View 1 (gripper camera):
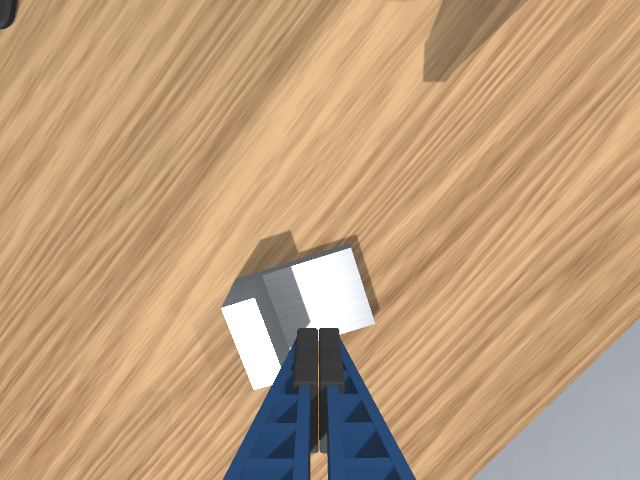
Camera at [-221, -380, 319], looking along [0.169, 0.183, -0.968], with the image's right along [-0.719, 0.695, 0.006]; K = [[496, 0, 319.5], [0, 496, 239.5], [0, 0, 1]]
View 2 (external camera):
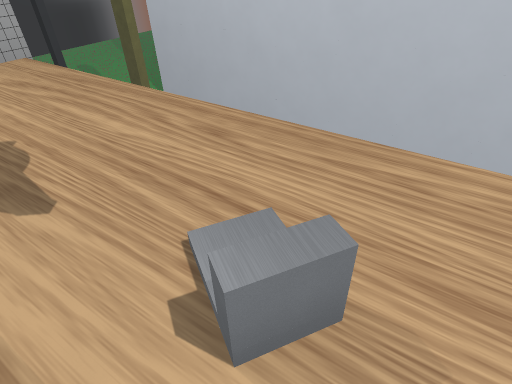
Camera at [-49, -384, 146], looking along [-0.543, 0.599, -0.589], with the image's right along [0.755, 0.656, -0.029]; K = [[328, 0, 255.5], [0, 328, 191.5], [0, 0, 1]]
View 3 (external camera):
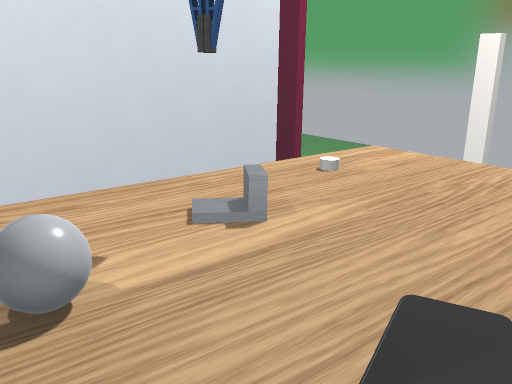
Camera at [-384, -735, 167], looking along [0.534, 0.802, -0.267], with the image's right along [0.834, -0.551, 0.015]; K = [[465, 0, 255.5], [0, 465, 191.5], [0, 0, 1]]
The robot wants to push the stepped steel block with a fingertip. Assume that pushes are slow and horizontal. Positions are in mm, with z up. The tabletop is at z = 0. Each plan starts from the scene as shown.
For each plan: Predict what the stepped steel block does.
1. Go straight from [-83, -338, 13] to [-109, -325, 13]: It slides, and turns clockwise by about 20° (seen from above).
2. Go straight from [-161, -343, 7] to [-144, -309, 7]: It slides, and turns clockwise by about 20° (seen from above).
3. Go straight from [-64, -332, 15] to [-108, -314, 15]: It slides, and turns clockwise by about 20° (seen from above).
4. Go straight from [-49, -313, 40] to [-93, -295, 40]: It slides, and turns counterclockwise by about 15° (seen from above).
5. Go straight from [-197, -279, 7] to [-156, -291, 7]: It slides along with almost no turn.
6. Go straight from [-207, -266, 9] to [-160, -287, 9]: It slides along with almost no turn.
